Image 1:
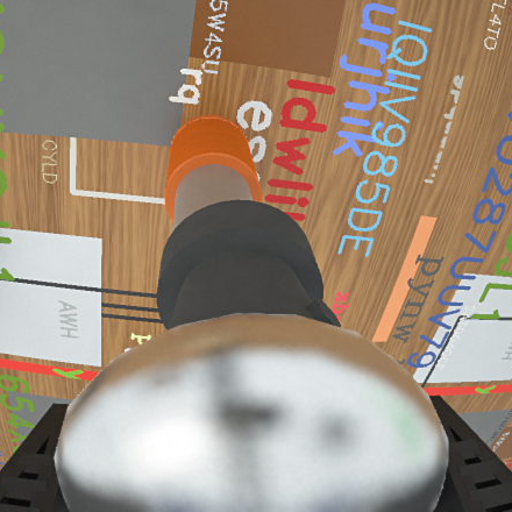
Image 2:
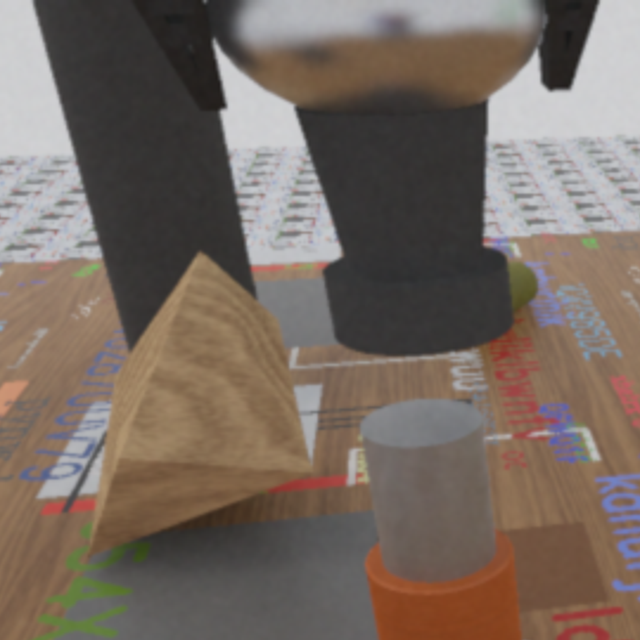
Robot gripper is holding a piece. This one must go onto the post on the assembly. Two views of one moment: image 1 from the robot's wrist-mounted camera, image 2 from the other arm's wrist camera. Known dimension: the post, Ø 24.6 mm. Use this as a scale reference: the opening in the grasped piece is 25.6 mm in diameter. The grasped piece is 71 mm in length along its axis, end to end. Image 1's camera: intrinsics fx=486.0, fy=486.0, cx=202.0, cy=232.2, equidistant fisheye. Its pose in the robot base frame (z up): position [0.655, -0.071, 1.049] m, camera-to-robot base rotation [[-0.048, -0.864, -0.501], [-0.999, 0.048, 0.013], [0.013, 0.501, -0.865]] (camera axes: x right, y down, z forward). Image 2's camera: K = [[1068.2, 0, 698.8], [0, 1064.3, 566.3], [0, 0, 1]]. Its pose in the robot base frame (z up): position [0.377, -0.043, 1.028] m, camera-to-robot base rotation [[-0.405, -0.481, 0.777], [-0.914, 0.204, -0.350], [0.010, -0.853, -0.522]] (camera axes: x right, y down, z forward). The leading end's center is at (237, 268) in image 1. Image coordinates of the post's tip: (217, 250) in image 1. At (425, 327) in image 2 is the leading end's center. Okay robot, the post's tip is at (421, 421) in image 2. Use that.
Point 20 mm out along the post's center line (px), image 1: (220, 296)
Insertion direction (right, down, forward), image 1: [-0.01, -0.50, 0.87]
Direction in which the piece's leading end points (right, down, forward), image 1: [0.00, -0.48, 0.88]
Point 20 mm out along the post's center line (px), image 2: (408, 327)
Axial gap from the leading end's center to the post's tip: 17.5 mm
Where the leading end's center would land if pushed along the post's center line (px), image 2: (436, 408)
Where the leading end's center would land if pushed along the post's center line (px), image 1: (232, 230)
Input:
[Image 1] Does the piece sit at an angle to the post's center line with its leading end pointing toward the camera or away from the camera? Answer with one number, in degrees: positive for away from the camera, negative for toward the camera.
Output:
1.4
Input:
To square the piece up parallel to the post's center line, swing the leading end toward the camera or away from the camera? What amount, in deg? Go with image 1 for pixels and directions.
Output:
Toward, 1.4 degrees
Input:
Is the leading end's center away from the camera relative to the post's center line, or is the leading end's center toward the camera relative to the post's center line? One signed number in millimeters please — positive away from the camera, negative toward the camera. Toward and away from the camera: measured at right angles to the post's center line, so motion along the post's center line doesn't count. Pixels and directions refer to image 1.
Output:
-5.7
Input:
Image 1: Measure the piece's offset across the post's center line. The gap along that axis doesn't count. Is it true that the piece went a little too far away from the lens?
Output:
No
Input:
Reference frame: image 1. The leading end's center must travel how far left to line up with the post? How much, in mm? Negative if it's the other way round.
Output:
4.5
